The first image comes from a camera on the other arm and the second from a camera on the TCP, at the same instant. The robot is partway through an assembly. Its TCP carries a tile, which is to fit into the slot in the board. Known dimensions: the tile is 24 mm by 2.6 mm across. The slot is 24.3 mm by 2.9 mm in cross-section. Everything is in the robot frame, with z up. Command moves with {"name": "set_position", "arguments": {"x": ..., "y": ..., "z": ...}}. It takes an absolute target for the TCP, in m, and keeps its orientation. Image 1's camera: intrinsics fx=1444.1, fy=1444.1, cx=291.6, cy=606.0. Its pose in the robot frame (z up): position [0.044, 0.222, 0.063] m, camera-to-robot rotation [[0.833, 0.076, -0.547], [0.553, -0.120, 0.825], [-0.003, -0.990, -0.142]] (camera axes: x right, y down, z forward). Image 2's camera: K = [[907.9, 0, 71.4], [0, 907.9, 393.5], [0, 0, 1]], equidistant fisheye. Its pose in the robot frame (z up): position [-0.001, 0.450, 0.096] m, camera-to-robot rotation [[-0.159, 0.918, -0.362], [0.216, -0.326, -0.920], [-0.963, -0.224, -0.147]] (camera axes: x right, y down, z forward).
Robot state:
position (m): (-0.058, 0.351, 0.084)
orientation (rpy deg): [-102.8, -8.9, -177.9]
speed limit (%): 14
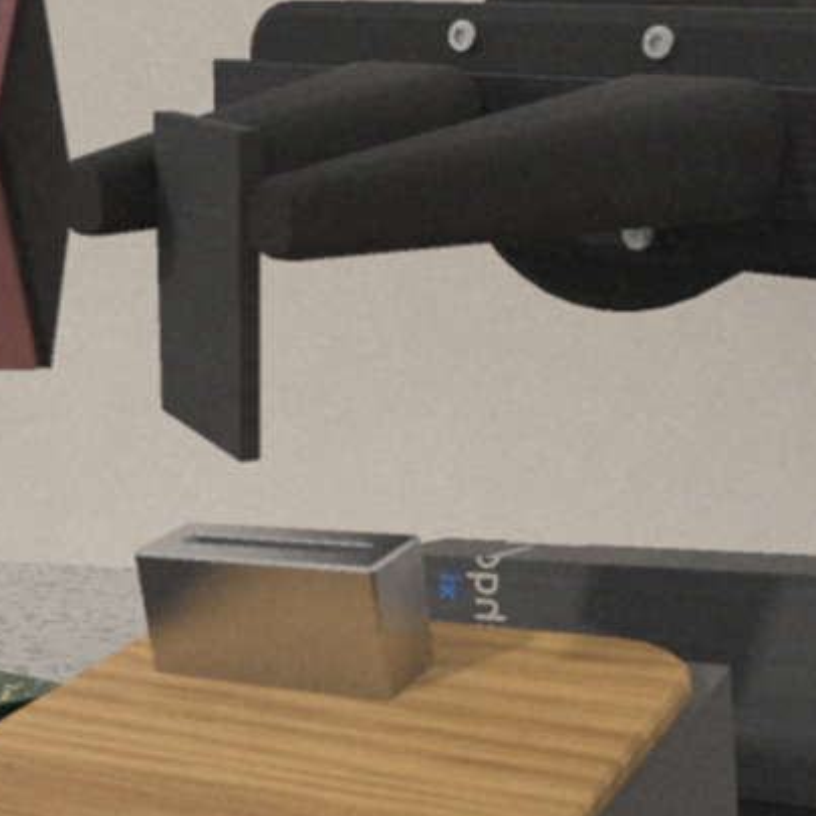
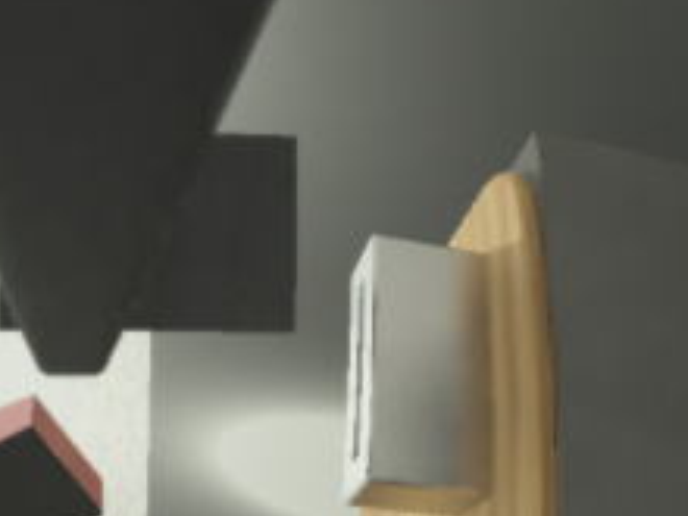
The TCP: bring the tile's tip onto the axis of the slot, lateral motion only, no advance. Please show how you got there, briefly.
Now at (-0.058, 0.351, 0.084)
Move by (0.013, -0.008, -0.002)
x: -0.058 + 0.013 = -0.045
y: 0.351 - 0.008 = 0.343
z: 0.084 - 0.002 = 0.082
So: {"name": "set_position", "arguments": {"x": -0.045, "y": 0.343, "z": 0.082}}
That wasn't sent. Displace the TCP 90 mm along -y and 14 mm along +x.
{"name": "set_position", "arguments": {"x": -0.044, "y": 0.261, "z": 0.084}}
